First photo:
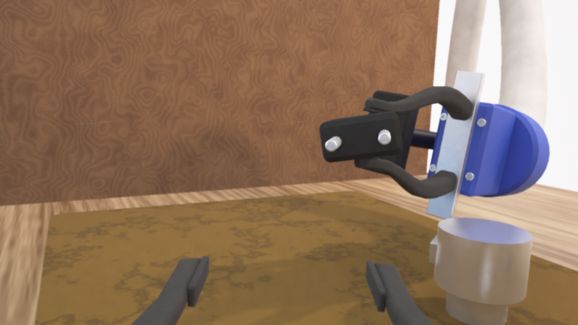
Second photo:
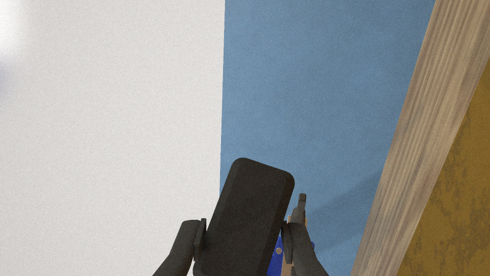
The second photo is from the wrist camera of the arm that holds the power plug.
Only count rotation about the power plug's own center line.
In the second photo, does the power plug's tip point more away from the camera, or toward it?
away
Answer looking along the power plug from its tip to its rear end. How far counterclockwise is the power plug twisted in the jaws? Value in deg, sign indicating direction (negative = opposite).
18
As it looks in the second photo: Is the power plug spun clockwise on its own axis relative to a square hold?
yes
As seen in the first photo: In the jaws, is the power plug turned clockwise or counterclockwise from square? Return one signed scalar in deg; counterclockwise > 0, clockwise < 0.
18
